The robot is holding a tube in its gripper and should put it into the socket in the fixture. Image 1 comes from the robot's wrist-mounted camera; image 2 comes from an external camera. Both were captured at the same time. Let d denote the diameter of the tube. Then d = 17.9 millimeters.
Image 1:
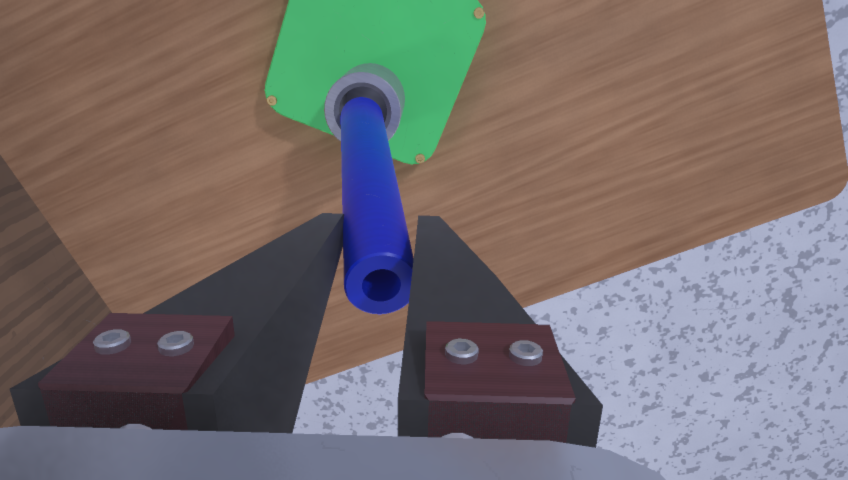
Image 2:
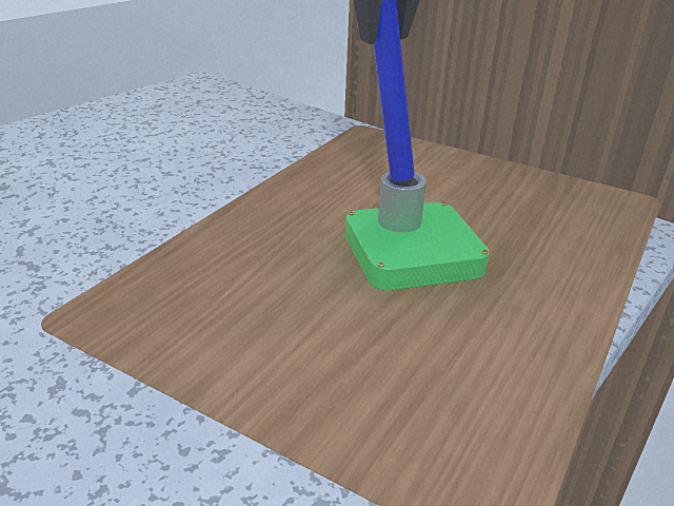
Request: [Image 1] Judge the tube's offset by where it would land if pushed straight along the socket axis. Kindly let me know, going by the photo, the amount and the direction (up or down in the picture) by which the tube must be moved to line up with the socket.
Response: Up, 2.1 mm
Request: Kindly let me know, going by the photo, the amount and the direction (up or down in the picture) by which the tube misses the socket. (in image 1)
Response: Down, 2.1 mm
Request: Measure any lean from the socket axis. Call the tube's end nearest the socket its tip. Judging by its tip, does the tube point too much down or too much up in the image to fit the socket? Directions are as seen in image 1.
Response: up
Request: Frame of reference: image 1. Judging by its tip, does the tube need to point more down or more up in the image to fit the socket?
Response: down
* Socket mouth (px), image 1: (362, 111)
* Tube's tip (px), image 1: (361, 117)
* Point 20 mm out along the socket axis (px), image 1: (356, 121)
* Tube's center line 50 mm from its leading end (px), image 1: (367, 162)
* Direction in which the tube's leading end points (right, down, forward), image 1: [-0.13, -0.49, 0.86]
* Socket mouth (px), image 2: (403, 179)
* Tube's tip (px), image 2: (402, 175)
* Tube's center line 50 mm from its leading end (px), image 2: (394, 110)
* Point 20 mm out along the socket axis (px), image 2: (406, 153)
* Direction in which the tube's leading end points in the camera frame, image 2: [0.16, 0.84, 0.52]
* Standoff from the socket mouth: 1.9 mm
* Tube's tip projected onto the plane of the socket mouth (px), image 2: (402, 177)
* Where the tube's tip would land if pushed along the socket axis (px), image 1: (362, 117)
